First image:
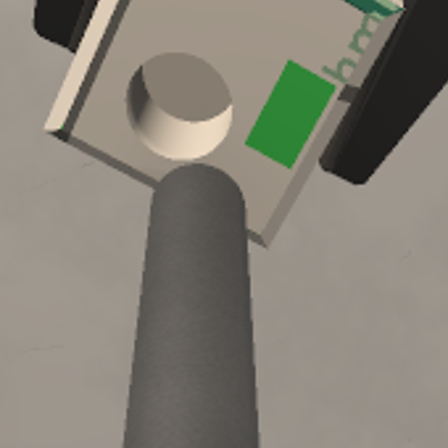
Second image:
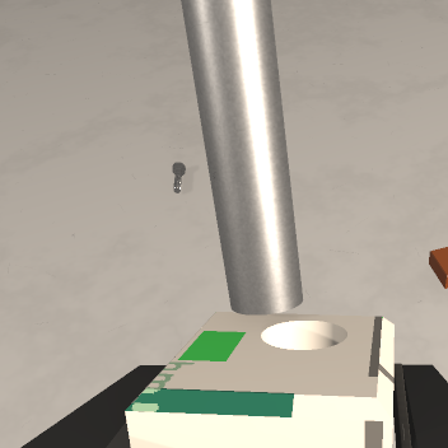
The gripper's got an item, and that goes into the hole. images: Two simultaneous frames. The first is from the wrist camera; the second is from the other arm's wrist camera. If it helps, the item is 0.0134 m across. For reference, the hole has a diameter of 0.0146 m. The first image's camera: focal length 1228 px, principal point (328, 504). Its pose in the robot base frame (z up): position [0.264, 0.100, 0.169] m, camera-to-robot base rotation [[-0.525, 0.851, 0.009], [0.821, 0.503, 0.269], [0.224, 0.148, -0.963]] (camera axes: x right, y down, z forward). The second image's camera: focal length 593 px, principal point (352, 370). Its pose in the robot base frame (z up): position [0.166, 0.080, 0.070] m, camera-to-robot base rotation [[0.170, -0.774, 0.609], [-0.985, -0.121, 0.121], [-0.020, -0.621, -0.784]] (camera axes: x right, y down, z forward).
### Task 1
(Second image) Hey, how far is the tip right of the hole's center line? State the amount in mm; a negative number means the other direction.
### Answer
-6.3
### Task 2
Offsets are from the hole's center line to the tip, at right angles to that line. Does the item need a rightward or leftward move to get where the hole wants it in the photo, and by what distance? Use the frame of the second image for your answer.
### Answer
Rightward, 6.3 mm
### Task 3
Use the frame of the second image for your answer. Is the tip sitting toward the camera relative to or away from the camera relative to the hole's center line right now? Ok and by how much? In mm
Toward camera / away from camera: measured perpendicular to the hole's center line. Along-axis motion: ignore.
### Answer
away, 12.4 mm
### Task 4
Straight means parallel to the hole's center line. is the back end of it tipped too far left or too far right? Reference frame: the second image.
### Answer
left
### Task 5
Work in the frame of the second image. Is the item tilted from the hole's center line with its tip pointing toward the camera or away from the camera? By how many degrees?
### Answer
away, 1°
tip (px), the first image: (198, 209)
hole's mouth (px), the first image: (179, 107)
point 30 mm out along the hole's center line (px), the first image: (152, 182)
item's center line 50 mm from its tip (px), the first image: (193, 379)
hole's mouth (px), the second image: (304, 334)
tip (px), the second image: (267, 302)
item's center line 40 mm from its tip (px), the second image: (234, 60)
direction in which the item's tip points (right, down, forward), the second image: [0.07, 0.90, 0.42]
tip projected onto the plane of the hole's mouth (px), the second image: (267, 312)
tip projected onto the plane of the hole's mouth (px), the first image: (199, 205)
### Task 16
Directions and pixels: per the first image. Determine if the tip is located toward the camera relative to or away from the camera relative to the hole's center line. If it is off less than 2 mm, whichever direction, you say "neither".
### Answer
away
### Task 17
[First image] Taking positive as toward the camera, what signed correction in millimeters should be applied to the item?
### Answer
+12.3 mm
